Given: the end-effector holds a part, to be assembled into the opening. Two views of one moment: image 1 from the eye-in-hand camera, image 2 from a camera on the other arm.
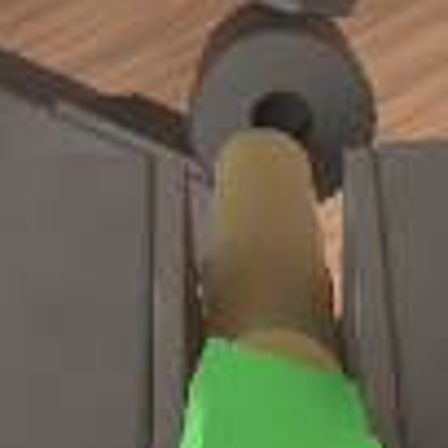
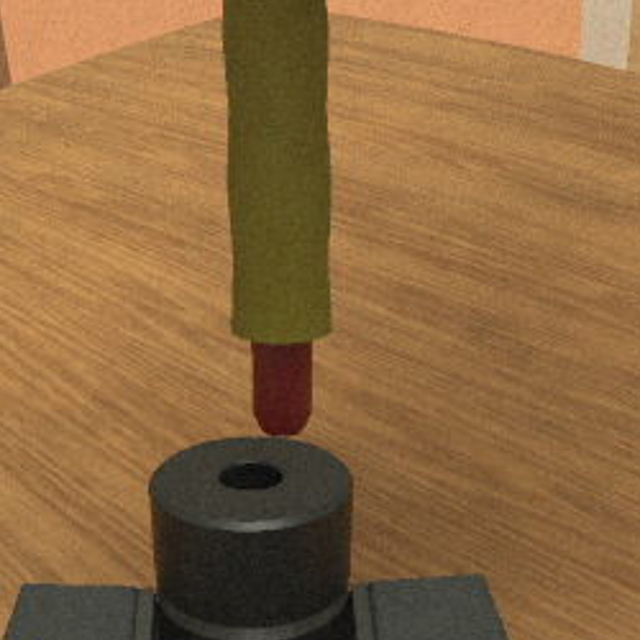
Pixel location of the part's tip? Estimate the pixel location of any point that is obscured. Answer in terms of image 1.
(261, 154)
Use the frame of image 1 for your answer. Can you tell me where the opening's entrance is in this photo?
(282, 121)
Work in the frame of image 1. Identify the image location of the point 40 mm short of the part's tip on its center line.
(270, 344)
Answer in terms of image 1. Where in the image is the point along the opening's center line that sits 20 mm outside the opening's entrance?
(289, 182)
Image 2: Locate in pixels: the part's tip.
(282, 428)
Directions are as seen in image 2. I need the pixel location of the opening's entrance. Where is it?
(250, 474)
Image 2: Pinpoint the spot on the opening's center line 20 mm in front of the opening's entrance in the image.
(243, 168)
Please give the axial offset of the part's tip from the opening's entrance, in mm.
3.6 mm
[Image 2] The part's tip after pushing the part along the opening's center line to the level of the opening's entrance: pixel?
(282, 479)
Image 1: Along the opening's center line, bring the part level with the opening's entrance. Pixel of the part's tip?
(261, 144)
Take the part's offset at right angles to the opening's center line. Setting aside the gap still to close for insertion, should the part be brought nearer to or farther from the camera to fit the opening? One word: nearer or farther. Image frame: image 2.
farther
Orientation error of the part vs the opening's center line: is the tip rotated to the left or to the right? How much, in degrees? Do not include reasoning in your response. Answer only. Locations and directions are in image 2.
0°
